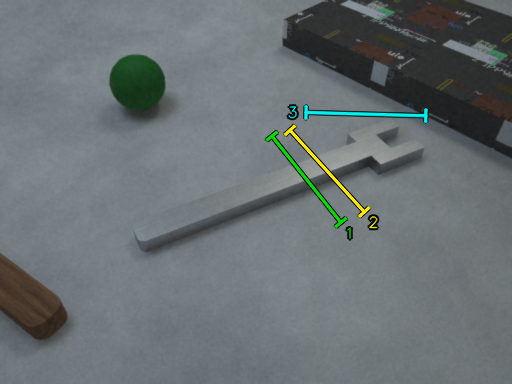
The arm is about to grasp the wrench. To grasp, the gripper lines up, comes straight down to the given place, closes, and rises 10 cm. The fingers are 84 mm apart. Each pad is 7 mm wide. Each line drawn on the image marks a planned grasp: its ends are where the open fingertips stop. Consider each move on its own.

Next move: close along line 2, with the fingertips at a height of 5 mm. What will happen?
It's held firmly, and lifts cleanly.

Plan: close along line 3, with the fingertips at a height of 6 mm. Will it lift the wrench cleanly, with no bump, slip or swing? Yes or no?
No

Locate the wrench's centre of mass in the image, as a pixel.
(297, 178)
